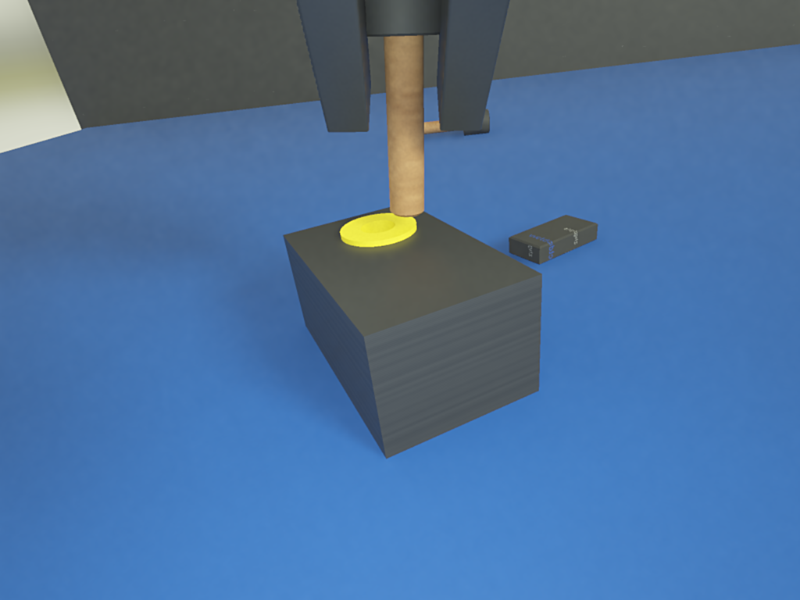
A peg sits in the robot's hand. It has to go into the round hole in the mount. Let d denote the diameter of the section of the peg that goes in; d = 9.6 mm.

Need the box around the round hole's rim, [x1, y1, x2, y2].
[360, 220, 395, 233]

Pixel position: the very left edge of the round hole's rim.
[360, 228]

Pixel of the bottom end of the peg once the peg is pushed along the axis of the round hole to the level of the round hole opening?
[408, 226]

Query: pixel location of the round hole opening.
[378, 226]

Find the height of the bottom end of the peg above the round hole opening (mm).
4 mm

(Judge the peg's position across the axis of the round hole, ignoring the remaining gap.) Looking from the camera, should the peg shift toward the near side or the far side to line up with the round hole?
Far side

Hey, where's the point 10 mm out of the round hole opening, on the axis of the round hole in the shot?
[373, 193]

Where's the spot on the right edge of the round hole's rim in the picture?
[395, 224]

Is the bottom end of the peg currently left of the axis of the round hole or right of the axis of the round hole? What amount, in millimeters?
Right, 9 mm

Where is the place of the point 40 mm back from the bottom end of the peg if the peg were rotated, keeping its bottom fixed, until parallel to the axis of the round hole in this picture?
[389, 54]

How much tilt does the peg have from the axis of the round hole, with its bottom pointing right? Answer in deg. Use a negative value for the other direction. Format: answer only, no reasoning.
-5

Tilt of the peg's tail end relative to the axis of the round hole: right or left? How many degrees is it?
Right, 5 degrees

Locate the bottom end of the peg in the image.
[407, 212]

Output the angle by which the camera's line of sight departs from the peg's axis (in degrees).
71 degrees

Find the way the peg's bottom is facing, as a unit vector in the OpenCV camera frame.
[0.03, 0.87, 0.49]

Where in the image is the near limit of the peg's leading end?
[408, 217]
